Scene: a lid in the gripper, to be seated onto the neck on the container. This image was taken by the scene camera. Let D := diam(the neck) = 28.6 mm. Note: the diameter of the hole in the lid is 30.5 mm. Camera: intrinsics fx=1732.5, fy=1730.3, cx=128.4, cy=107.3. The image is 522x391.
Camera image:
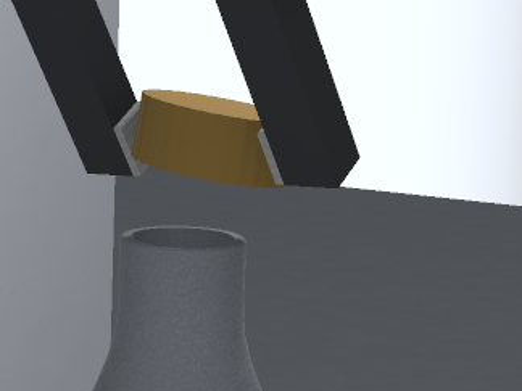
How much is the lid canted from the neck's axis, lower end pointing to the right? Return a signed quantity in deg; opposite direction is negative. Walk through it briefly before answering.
Lower end at (209, 168)
10 mm back along its center line: (217, 125)
If it were straight, that would be at (210, 124)
The difference has a component of 6.8 px to the right
At about 4.46 px/mm, that's 6.8 / 4.46 = 1.5 mm
Its rear end leans asin(1.5 / 10) = 9° that way, so its lower end points to the left
=> -9
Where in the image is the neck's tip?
(182, 236)
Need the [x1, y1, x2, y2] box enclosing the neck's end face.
[122, 226, 243, 248]
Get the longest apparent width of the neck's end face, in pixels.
121
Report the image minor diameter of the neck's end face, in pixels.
22
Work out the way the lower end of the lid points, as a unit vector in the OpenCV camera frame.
[-0.18, 0.98, 0.12]
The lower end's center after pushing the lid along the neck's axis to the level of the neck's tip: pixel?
(207, 236)
